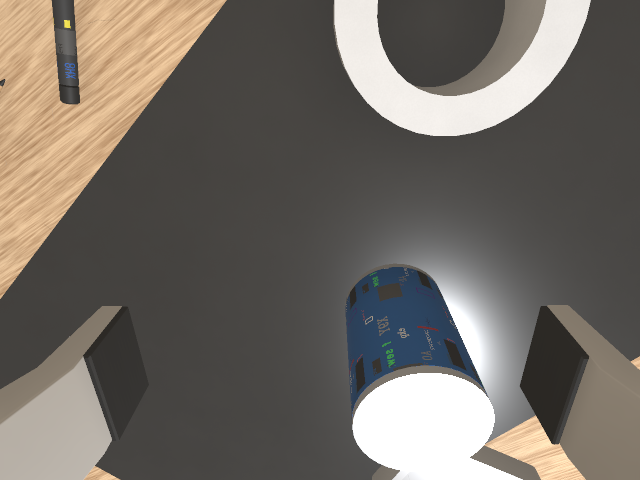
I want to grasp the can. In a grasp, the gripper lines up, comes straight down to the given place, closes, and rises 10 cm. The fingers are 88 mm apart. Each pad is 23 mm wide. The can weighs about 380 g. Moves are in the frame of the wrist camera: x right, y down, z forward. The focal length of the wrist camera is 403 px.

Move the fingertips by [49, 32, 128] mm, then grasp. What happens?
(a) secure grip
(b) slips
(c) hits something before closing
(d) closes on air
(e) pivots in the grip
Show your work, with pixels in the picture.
Open fingertips: [333, 342] and [495, 342]
Their height above the table: 86 mm
Way in: clear.
The fingers overlap it by 24 mm from their tips.
They meet a corner or a slope.
That's too steep for friction to hold.
Answer: b
